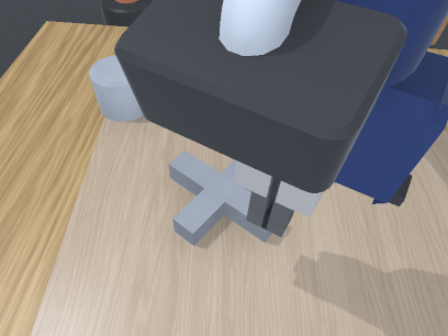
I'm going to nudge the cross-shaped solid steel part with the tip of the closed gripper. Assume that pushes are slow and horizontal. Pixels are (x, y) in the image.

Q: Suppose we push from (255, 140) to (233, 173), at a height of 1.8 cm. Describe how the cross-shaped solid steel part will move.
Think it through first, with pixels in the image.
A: In the image, it goes mostly down.
The center of mass is at (222, 193).
The push's line passes through the center of mass.
Pushing down, through the center of mass, slides it with almost no turn.
Answer: It slides along with almost no turn.
